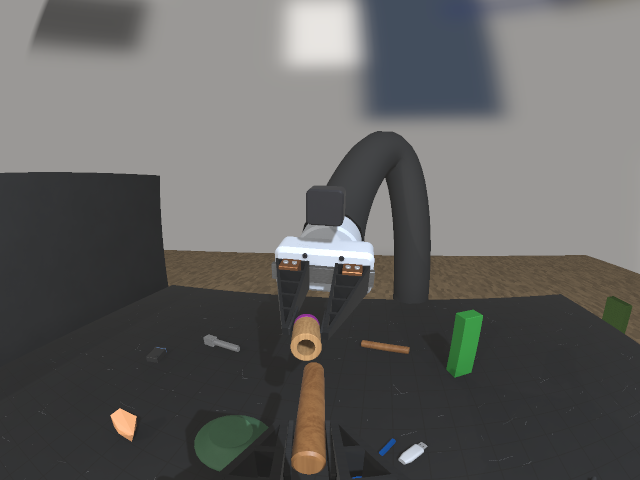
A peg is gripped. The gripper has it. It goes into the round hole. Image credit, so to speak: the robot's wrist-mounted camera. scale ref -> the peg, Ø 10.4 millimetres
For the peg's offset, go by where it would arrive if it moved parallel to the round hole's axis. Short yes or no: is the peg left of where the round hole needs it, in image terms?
No
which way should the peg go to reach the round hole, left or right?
left
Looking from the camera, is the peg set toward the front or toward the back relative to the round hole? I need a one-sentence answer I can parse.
It is set toward the back.
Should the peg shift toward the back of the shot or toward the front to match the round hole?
Toward the front
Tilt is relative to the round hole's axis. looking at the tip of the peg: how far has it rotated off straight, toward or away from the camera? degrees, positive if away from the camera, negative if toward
+5°
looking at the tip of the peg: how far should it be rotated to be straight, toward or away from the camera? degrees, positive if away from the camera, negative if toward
-5°
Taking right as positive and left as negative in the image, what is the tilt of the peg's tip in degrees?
2°
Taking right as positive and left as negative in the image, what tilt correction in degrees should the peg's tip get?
-2°
